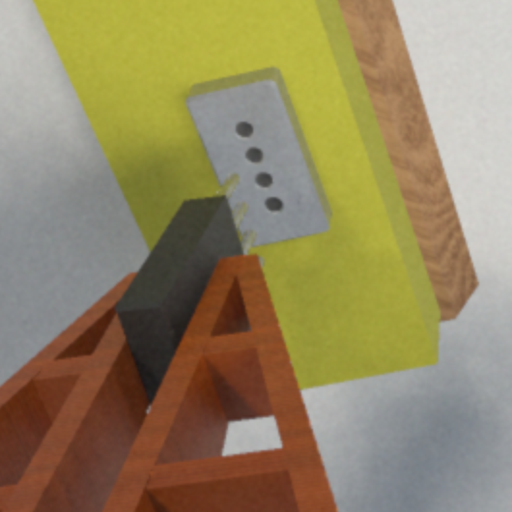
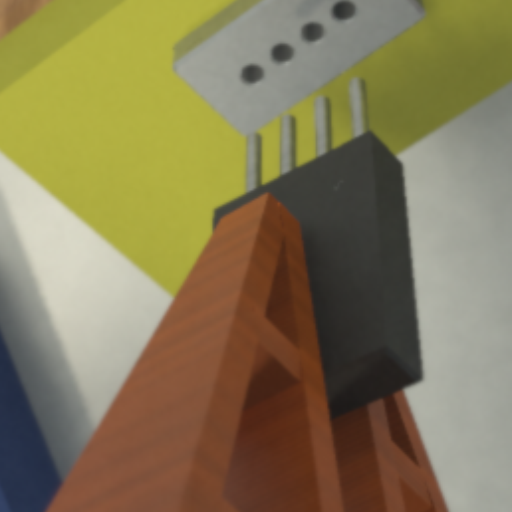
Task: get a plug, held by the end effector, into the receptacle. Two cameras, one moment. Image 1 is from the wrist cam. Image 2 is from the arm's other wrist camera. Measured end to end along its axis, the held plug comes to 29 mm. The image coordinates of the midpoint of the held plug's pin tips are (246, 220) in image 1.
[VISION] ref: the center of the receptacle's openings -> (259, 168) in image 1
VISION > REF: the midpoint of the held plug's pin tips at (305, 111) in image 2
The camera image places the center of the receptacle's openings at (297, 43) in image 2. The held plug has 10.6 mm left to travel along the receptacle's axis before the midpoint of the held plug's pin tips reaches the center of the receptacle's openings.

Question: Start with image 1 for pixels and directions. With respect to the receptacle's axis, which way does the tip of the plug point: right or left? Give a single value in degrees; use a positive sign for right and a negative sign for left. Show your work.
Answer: Tip at (246, 220)
20 mm back along its center line: (192, 321)
If it were straight, that would be at (213, 336)
The difference has a component of 24.3 px left
At about 10.62 px/mm, that's 24.3 / 10.62 = 2.3 mm
Its tail end leans asin(2.3 / 20) = 7° that way, so its tip points right
Answer: 7
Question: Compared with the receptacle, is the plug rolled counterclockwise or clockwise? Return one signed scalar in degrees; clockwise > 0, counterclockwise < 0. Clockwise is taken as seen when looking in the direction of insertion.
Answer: 3
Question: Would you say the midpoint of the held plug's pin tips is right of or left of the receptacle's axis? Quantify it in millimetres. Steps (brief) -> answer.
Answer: Tip at (246, 220), receptacle at (259, 168)
Gap along the axis ≈ 10.6 mm
Pushed straight in, it lands at (261, 170)
Its miss has a component of 2.4 px right
Scale that way ≈ 8.7 px/mm
Offset = 2.4 / 8.7 = 0.3 mm
Answer: Right, 0.3 mm
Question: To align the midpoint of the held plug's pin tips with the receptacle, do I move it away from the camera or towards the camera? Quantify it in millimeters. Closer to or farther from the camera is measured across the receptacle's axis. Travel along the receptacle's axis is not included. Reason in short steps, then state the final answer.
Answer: Image 1: tip at (246, 220), receptacle at (259, 168)
Image 2: tip at (305, 111), receptacle at (297, 43)
Let g be the gap along the axis, d the offset away from image 1's camera, and s the offset to the right in image 1
s ≈ 0.3 mm
In image 1 it looks 5.8 mm out along the axis: 0.54 g + 0.84 d = 5.8
In image 2 it looks 0.1 mm across the axis (right is positive): 1.0 d - 0.04 s = 0.1
Solving: g = 10.6 mm, d = 0.1 mm
Answer: Towards, 0.1 mm
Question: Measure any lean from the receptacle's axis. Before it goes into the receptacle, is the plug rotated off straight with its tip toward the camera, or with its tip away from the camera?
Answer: It's rotated with its tip away from the camera.
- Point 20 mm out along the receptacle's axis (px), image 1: (229, 269)
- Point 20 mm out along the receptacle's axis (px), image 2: (309, 186)
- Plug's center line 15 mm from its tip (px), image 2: (308, 249)
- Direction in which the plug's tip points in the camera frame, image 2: [0.01, -0.62, 0.78]
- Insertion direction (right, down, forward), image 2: [-0.03, -0.53, 0.85]
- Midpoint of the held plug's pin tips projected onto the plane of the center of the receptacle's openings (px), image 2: (299, 41)
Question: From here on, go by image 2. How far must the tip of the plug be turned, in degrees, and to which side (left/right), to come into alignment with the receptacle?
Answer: 2 degrees, left
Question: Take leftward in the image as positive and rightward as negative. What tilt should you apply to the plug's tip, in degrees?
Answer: 2°
